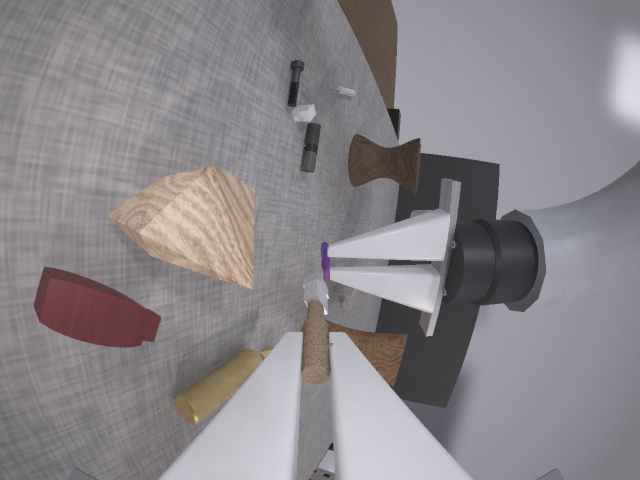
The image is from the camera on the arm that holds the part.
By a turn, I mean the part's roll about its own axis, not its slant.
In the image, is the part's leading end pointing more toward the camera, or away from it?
Away
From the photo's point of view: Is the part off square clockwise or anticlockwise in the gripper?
Anticlockwise
